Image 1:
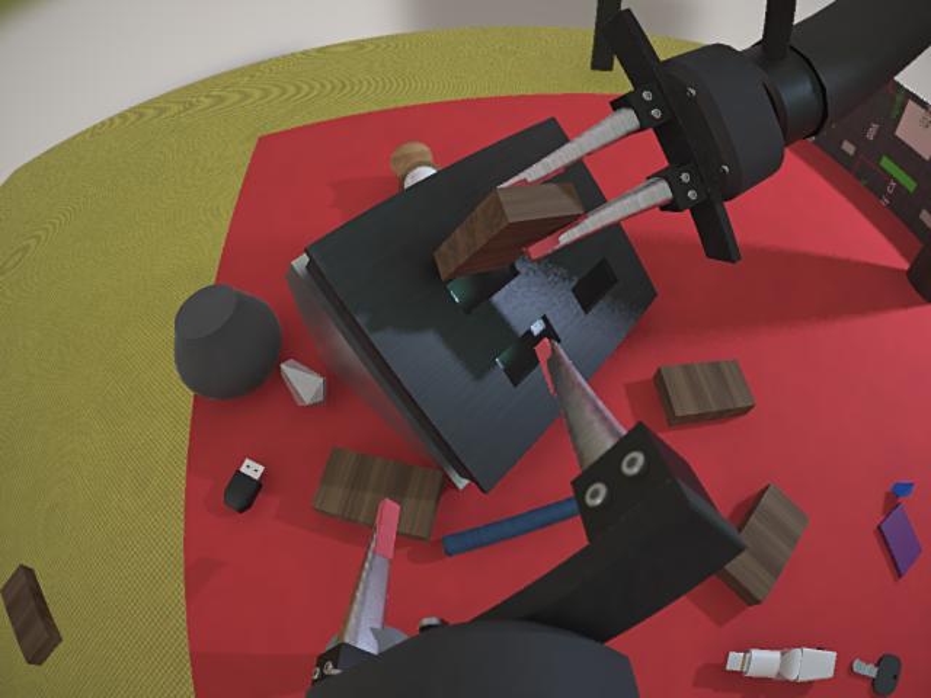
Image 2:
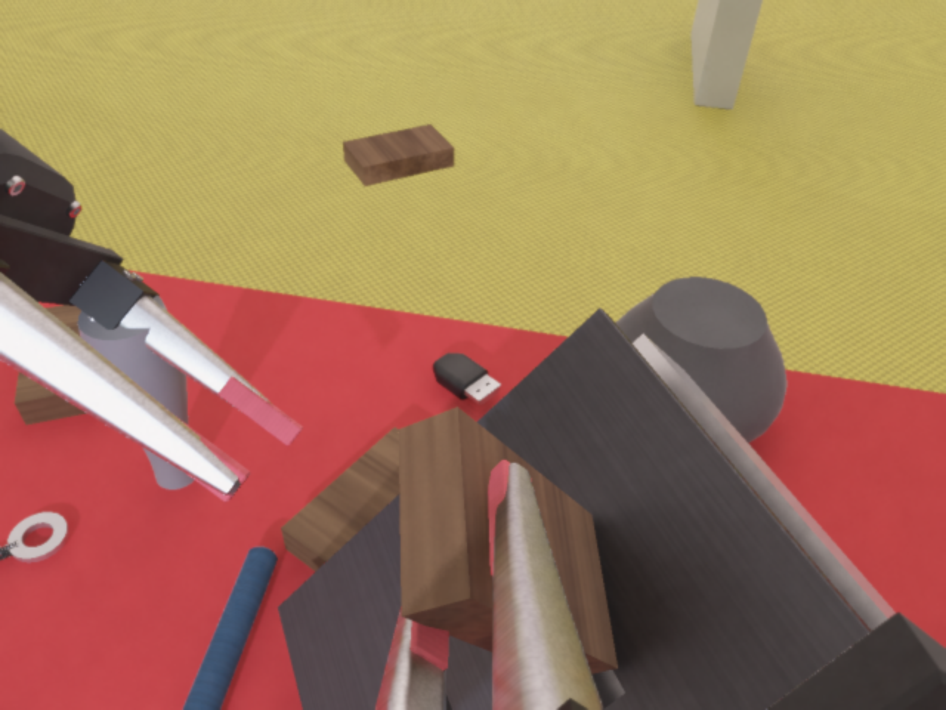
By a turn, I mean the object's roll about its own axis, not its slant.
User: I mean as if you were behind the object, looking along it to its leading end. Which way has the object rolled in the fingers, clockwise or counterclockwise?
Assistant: clockwise
